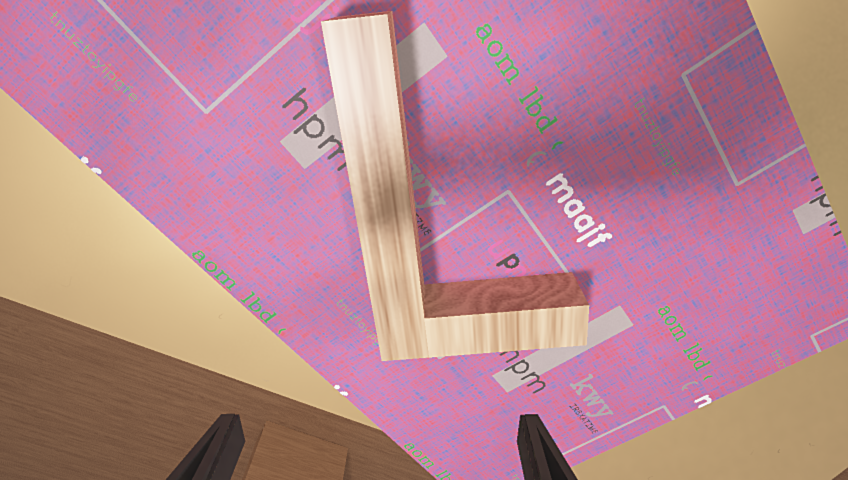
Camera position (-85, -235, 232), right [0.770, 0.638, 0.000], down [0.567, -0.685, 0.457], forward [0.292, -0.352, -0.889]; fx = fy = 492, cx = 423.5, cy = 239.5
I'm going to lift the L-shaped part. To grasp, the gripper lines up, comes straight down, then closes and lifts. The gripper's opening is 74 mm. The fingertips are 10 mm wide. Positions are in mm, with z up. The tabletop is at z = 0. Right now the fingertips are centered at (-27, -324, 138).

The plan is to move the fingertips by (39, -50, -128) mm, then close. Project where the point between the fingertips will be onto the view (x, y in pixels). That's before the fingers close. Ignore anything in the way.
(399, 325)

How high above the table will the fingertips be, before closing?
10 mm

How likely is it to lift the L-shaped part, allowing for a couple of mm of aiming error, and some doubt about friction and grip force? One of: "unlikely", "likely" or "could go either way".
unlikely

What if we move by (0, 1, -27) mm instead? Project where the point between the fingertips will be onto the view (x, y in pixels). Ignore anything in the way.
(389, 358)

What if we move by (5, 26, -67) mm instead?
(447, 252)
